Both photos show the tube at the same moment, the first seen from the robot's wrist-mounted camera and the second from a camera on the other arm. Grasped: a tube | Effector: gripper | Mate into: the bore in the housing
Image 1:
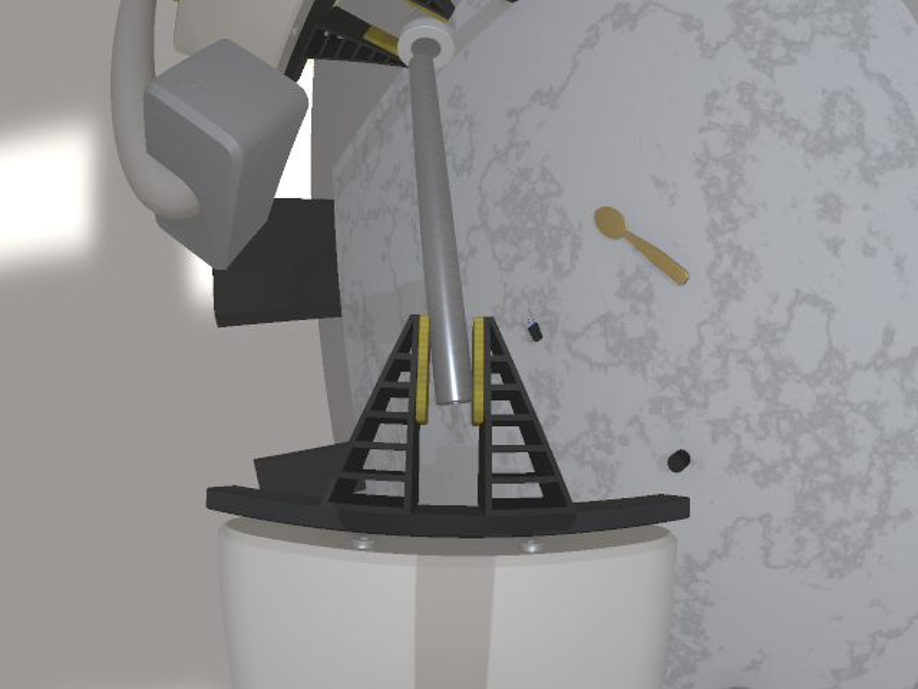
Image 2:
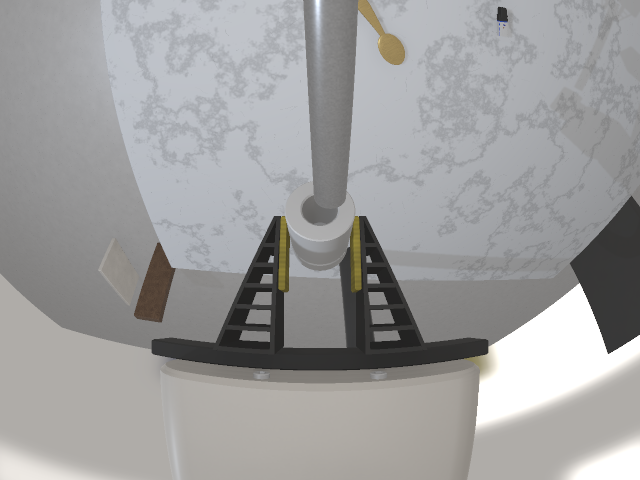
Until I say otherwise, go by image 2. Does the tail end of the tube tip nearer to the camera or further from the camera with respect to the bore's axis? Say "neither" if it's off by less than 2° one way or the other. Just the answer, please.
Further
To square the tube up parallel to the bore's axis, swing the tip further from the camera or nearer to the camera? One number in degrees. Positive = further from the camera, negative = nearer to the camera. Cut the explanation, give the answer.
8
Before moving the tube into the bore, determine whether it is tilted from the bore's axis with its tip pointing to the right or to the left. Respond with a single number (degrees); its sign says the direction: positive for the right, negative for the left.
1
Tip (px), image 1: (421, 63)
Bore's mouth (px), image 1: (425, 49)
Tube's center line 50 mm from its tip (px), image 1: (429, 146)
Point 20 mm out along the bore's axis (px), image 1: (421, 74)
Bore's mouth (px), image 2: (319, 208)
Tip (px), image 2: (329, 196)
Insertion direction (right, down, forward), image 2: [0.00, 0.41, 0.91]
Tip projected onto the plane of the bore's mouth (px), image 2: (329, 207)
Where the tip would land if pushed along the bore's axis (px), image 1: (422, 55)
